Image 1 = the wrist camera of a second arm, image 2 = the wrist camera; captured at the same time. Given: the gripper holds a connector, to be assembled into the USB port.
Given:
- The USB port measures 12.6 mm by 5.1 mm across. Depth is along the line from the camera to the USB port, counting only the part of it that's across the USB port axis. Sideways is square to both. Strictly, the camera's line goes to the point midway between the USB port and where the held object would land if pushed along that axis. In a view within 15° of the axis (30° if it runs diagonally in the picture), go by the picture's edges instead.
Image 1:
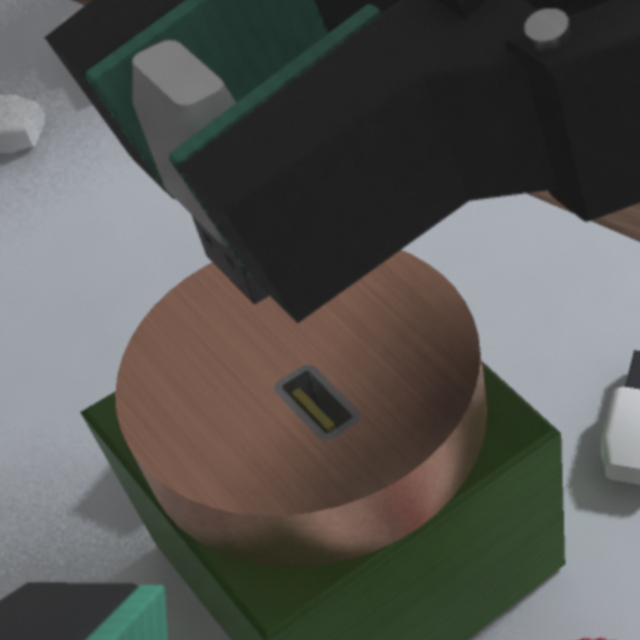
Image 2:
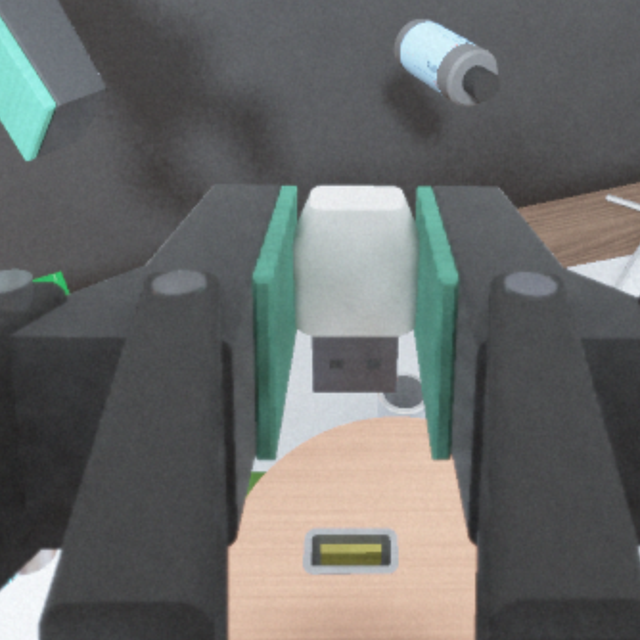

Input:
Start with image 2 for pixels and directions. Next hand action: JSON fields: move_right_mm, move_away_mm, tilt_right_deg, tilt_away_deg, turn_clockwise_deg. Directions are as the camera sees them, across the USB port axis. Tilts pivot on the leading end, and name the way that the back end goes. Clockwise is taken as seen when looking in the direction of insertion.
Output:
{"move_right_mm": -0.3, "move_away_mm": -4.3, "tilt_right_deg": 0, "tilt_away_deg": 0, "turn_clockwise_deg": 0}
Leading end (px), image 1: [244, 272]
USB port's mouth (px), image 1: [316, 401]
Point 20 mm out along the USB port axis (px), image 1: [290, 313]
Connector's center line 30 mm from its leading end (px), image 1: [180, 81]
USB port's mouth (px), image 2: [350, 550]
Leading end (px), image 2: [354, 382]
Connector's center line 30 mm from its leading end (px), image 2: [356, 206]
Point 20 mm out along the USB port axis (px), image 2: [351, 460]
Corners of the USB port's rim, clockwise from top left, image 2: [312, 535], [390, 534], [391, 566], [310, 566]
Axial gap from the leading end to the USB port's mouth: 30.9 mm
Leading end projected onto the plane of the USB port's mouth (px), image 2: [353, 524]
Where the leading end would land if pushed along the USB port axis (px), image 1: [292, 415]
